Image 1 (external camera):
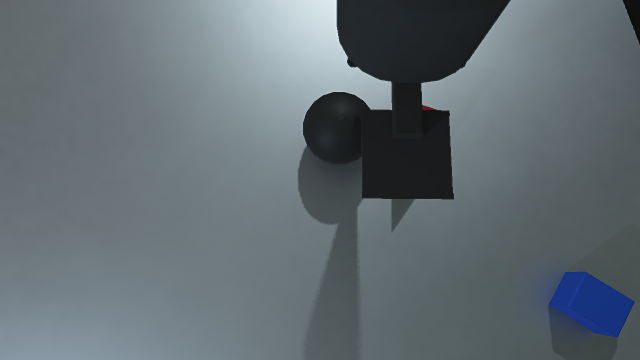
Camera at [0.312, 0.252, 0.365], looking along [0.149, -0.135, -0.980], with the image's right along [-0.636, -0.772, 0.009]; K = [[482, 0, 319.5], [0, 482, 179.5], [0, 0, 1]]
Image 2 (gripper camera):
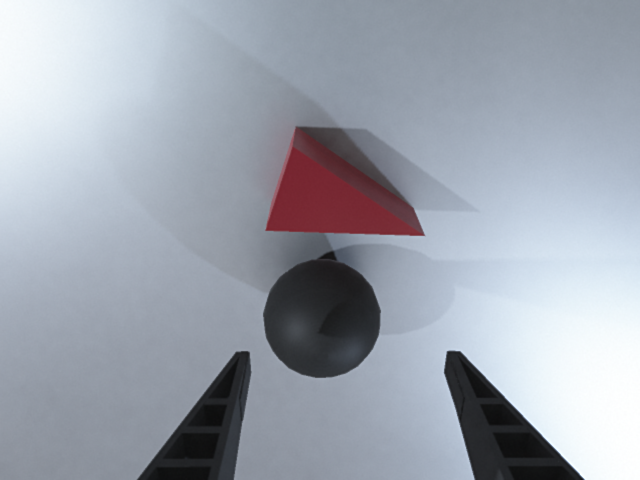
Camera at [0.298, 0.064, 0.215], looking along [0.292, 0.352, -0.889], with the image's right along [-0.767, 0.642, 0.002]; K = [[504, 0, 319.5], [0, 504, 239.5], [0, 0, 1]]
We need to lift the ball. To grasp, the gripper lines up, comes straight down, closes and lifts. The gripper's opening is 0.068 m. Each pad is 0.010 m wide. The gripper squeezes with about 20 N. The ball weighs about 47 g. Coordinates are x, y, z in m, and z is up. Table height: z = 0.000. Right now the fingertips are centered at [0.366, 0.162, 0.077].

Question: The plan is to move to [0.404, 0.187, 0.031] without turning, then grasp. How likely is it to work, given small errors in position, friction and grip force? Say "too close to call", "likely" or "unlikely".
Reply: unlikely

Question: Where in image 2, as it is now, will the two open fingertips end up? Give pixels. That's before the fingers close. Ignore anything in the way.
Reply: [240, 367] and [385, 366]

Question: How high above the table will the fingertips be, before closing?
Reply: 0.031 m

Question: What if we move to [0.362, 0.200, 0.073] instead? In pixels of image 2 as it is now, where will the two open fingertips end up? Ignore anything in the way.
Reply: [329, 407] and [507, 406]

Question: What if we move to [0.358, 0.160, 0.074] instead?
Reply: [266, 341] and [460, 341]

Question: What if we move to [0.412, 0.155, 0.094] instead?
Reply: [134, 450] and [333, 450]

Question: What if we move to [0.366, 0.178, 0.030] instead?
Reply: [288, 312] and [441, 312]

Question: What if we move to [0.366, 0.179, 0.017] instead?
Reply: [292, 297] and [437, 297]

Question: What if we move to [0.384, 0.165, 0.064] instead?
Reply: [226, 367] and [403, 367]

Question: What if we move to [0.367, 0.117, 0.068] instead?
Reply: [159, 266] and [362, 266]

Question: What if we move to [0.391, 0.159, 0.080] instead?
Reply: [195, 397] and [386, 397]
